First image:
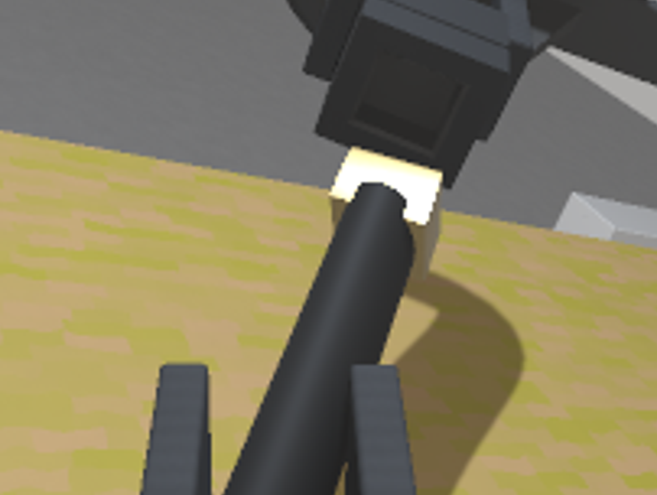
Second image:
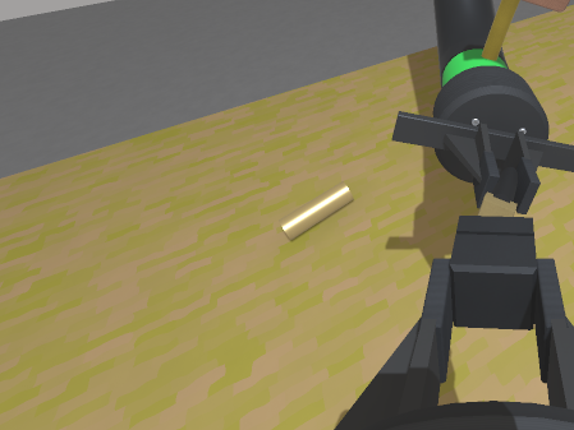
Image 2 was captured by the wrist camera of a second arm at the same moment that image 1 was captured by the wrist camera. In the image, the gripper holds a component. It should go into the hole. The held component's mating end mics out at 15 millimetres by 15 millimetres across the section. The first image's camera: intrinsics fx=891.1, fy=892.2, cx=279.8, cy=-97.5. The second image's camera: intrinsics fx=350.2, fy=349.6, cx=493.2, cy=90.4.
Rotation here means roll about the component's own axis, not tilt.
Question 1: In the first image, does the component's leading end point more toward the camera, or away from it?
Away

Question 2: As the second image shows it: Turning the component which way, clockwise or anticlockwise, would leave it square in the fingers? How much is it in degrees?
Anticlockwise, 6°
